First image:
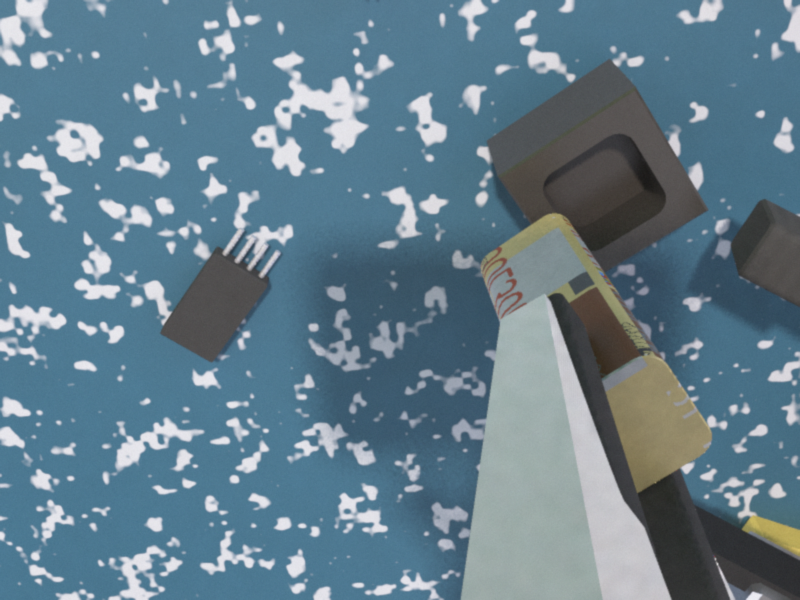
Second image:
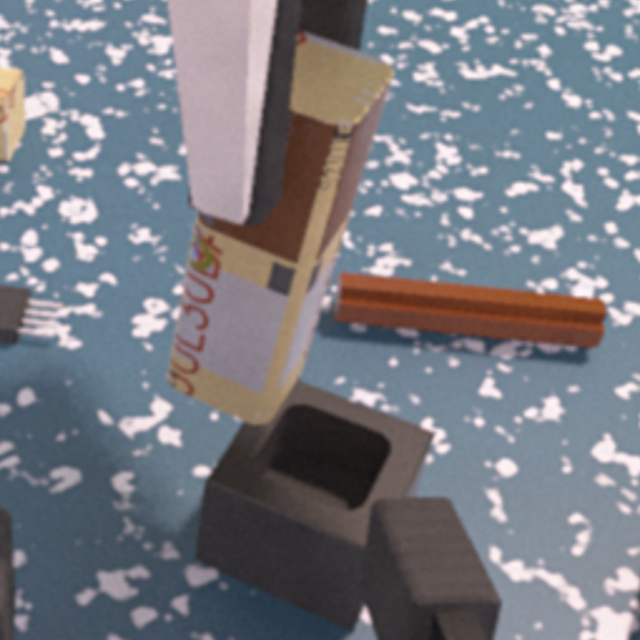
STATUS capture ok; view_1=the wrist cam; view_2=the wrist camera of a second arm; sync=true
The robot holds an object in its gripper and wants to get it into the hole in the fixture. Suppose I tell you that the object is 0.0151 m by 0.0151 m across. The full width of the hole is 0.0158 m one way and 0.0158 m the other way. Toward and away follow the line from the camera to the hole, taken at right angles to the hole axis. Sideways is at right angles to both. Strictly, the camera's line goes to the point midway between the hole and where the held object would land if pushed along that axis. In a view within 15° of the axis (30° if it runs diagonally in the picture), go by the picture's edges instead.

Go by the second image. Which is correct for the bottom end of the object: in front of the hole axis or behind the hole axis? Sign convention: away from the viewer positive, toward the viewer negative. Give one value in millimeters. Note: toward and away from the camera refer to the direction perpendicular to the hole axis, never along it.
2.7
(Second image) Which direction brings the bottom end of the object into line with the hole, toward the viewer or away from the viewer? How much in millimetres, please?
2.7 mm toward
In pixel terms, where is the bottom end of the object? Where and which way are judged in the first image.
(542, 272)
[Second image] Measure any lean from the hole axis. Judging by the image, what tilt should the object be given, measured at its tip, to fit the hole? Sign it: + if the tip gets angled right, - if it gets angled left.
4.2°
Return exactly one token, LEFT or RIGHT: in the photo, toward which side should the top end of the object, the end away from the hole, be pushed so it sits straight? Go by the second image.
LEFT
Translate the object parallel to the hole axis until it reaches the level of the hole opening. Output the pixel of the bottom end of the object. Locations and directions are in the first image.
(533, 245)
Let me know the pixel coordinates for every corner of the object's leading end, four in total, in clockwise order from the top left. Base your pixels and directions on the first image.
(473, 263), (558, 205), (609, 281), (526, 335)
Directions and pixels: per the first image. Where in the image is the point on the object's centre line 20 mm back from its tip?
(573, 330)
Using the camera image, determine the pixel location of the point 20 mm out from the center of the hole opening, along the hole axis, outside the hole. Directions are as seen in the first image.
(635, 246)
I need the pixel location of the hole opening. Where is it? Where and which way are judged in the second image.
(323, 454)
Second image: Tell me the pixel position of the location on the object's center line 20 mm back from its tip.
(263, 257)
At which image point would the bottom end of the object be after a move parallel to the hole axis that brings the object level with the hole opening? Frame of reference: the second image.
(228, 422)
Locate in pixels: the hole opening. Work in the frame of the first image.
(604, 194)
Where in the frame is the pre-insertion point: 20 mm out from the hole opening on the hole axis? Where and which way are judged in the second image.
(348, 348)
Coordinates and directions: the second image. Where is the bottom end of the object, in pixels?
(235, 372)
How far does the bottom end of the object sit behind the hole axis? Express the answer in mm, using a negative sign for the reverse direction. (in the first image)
3.0
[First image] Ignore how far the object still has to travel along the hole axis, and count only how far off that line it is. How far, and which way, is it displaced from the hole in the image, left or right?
13.5 mm left
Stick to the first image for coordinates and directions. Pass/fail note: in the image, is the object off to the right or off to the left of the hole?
Off to the left
